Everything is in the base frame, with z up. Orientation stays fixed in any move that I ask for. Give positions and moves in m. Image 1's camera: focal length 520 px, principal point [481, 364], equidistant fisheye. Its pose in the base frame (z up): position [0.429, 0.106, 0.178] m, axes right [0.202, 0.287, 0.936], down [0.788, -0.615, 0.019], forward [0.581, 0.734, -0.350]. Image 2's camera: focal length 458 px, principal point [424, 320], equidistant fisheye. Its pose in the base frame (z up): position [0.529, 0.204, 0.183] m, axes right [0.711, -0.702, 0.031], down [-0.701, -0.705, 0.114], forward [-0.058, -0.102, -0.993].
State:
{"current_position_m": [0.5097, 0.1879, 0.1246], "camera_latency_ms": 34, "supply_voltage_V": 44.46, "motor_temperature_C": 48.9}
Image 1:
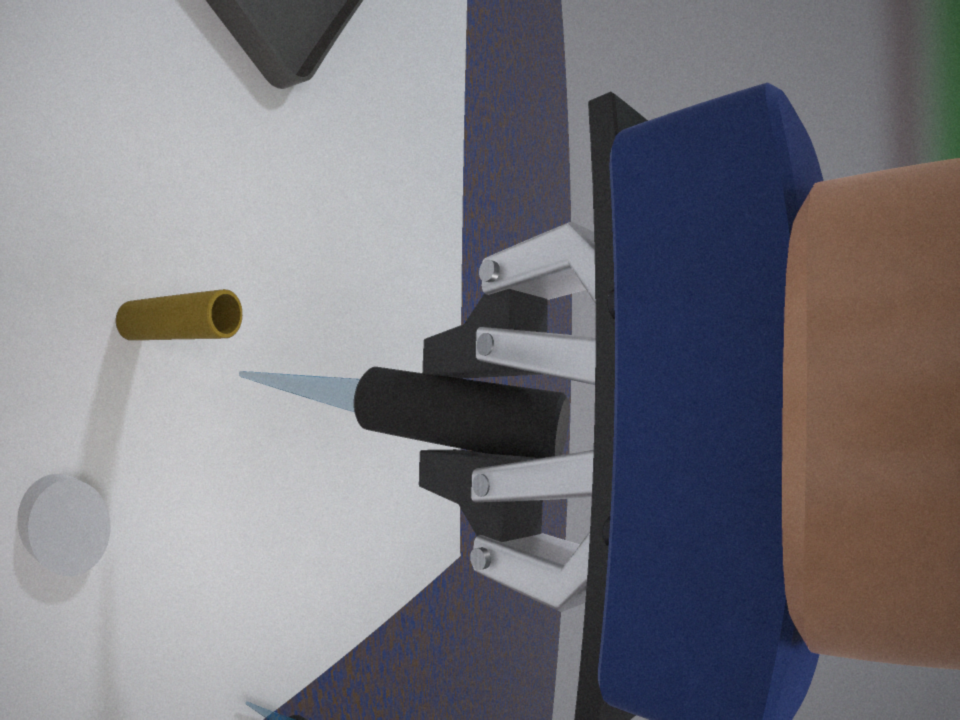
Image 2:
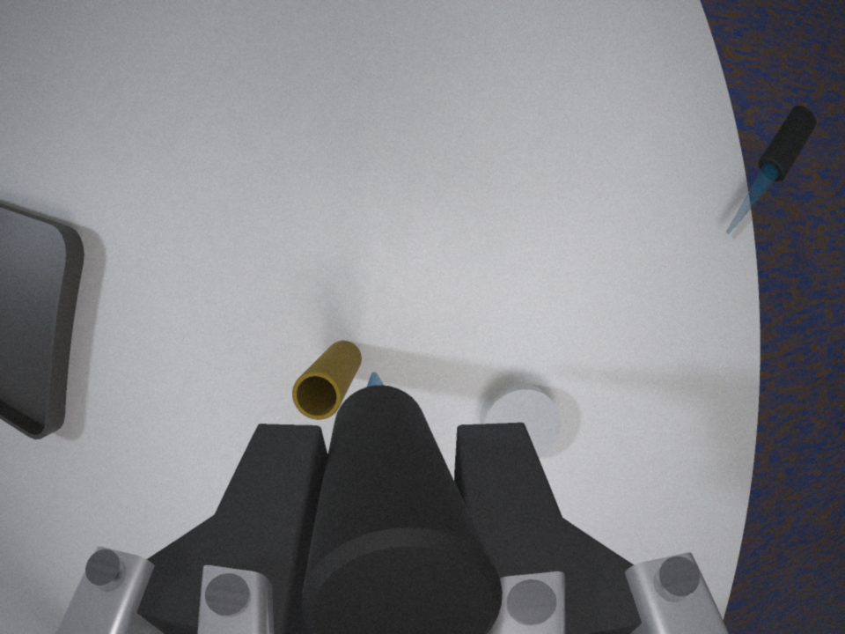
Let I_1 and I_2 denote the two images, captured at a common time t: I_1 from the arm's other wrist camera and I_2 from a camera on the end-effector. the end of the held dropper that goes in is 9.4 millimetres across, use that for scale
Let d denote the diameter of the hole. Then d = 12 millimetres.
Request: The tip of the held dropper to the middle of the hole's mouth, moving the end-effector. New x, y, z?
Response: [0.4926, 0.1951, 0.1224]
